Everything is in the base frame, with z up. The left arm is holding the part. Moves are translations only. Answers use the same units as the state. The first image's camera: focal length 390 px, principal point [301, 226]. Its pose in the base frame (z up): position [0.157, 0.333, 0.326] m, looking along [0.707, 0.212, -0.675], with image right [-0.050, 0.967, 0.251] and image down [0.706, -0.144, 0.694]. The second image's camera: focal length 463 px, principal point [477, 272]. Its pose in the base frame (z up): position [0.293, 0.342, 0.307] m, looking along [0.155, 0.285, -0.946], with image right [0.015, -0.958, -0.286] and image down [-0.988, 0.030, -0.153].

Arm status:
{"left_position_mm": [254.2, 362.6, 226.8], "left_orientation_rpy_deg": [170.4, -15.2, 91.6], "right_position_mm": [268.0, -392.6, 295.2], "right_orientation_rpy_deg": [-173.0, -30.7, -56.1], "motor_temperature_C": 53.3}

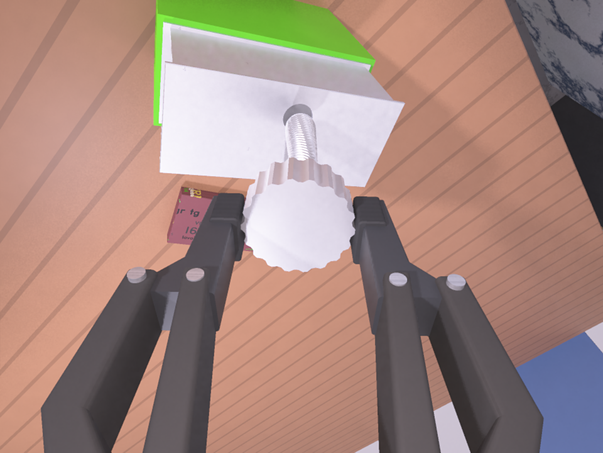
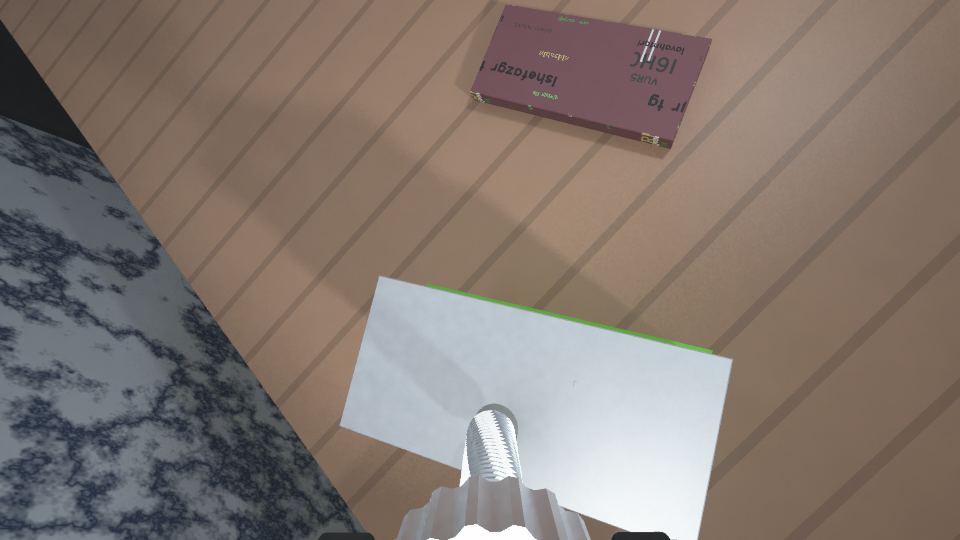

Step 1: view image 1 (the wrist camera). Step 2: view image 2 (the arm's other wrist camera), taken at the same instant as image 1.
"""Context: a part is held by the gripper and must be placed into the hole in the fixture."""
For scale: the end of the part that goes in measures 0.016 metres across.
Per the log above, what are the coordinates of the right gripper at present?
[268.0, -392.6, 295.2]
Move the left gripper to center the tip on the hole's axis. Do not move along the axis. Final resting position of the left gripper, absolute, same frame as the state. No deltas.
[254.2, 363.6, 226.8]
